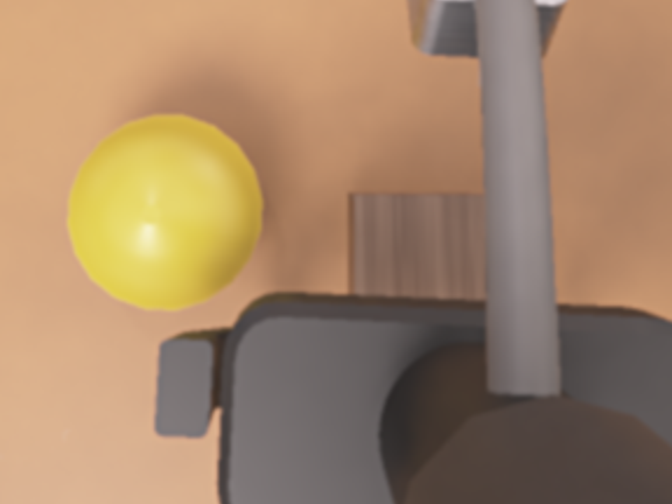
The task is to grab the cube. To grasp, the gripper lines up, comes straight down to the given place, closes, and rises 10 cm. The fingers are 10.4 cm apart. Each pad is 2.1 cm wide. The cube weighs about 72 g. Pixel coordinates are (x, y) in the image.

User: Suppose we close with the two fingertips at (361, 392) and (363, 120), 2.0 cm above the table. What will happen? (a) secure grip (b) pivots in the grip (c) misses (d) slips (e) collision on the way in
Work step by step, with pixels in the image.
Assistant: Way in: clear.
The fingers overlap it by 2.9 cm from their tips.
Width at the pads: 4.8 cm
Once gripped, the pads press on it head-on.
Weight: about 72 g
Center of mass: (414, 258), 2.1 cm horizontally from the middle of where it's gripped
The pads can hold that.
Answer: a
